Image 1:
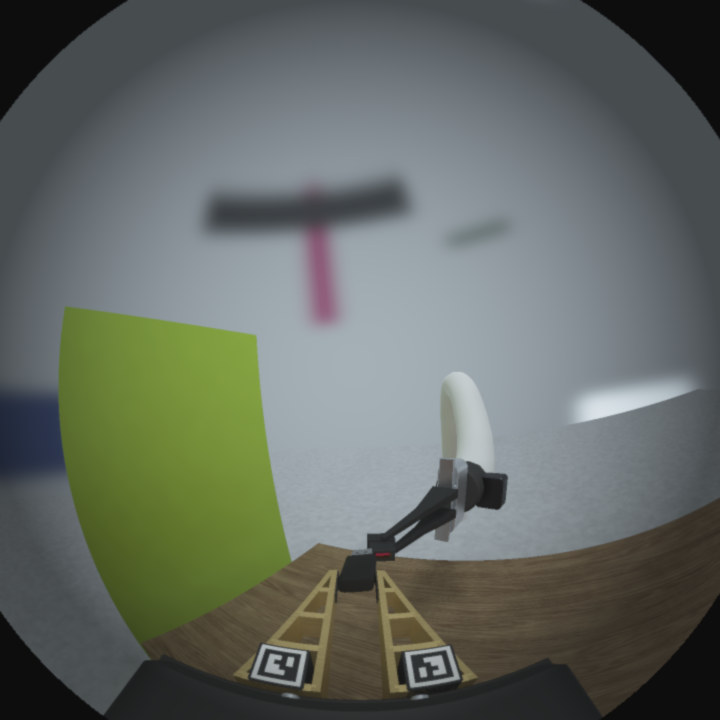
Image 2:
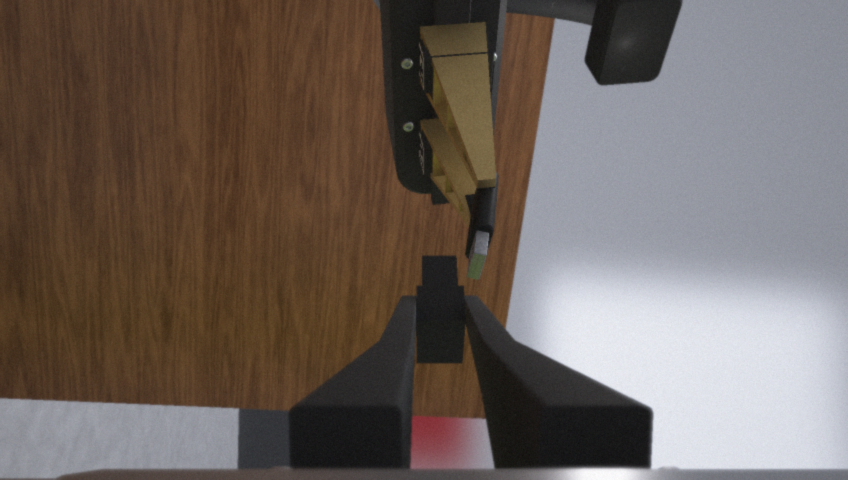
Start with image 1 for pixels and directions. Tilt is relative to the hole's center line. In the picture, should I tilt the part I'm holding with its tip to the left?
Yes
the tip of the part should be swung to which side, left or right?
left
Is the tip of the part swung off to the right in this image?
Yes.
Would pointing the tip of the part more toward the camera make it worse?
No
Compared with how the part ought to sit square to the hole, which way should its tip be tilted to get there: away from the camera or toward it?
Toward it
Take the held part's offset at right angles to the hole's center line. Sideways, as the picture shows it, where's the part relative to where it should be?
Too far left
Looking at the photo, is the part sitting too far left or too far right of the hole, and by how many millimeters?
Too far left, 12.8 mm
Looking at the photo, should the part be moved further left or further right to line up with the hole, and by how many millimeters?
Further right, 12.8 mm
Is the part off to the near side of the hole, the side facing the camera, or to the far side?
near
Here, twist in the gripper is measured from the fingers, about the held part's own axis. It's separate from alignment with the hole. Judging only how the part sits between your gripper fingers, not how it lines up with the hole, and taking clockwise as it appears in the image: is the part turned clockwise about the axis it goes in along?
No
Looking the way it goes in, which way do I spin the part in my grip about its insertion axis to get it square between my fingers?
Clockwise
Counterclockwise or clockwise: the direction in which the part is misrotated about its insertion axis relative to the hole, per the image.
counterclockwise
